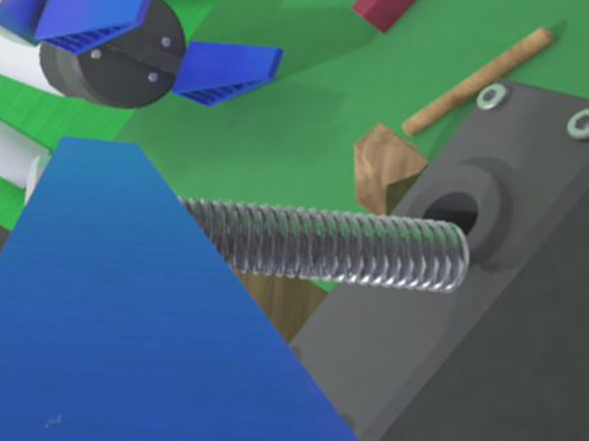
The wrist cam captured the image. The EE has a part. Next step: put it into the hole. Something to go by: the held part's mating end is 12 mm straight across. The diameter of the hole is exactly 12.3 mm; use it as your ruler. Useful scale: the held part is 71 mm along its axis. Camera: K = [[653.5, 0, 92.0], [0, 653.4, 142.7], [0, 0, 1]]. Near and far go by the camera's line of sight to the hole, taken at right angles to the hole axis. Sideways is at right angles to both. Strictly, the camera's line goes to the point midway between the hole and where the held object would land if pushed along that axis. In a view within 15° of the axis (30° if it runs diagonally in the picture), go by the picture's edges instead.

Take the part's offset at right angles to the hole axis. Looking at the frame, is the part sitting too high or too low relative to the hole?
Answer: Too low
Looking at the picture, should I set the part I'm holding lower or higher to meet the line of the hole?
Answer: higher
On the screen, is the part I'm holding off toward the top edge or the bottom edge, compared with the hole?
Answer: bottom
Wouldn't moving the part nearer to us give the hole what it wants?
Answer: No
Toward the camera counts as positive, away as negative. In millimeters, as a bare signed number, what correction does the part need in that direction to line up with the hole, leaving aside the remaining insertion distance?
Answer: -13
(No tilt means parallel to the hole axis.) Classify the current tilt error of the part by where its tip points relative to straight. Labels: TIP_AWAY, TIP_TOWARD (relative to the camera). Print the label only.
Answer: TIP_TOWARD
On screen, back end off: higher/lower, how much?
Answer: Lower, 27.4°
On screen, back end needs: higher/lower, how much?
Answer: Higher, 27.4°
